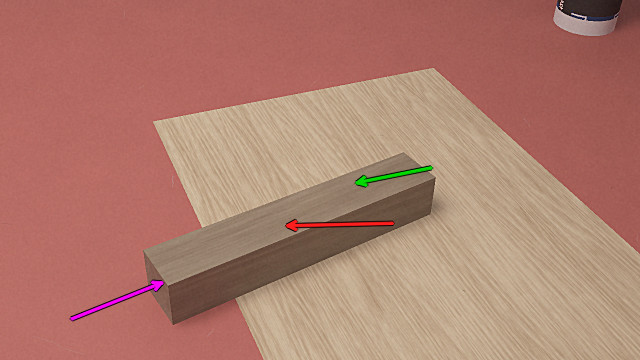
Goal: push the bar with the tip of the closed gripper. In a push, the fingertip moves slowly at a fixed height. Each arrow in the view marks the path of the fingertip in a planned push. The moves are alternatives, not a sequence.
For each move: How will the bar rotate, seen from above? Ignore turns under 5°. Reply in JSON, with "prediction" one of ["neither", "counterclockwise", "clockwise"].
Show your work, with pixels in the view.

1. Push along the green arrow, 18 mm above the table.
Center of mass: [299, 230]
Path: [430, 167] to [357, 182]
Looking along the push, its line passes 30 mm right of the center of mass.
Pushing on the right turns it counterclockwise.
Answer: {"prediction": "counterclockwise"}

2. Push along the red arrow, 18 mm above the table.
Center of mass: [299, 230]
Path: [392, 223] to [287, 225]
Looking along the push, its line passes 1 mm right of the center of mass.
The fingertip meets that side 60° from head-on, so it slides along it, and the force ends up right of the center of mass.
That turns it counterclockwise.
Answer: {"prediction": "counterclockwise"}
